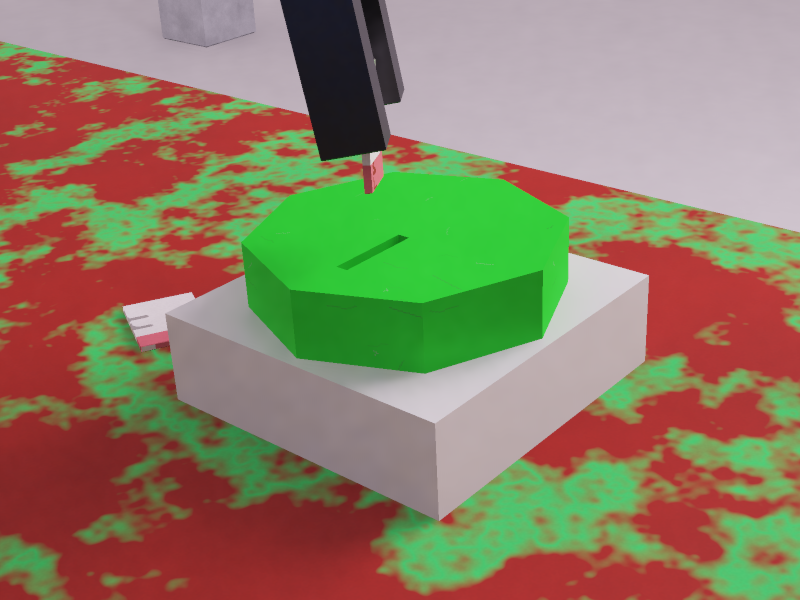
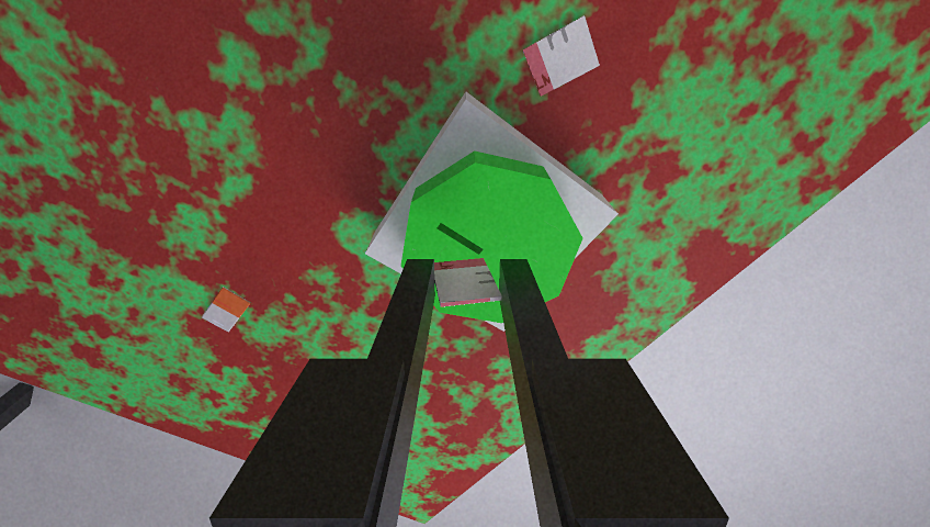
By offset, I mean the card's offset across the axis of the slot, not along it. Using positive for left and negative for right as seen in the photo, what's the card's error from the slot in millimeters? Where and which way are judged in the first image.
-1.4 mm
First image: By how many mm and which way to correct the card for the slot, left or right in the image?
1.4 mm left
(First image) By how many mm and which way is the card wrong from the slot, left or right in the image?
1.4 mm right
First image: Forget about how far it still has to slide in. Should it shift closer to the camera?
No
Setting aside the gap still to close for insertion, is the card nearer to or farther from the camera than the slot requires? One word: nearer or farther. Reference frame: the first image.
nearer
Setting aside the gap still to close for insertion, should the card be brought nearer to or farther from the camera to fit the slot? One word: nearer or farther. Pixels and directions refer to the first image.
farther
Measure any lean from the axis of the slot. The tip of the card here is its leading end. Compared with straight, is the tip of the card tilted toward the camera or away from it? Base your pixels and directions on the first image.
The tip is tilted 11° toward the camera.
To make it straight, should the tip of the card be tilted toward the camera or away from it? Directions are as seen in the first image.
The tip should be tilted 11° away from the camera.
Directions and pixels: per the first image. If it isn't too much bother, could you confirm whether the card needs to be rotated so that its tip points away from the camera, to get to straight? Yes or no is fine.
Yes
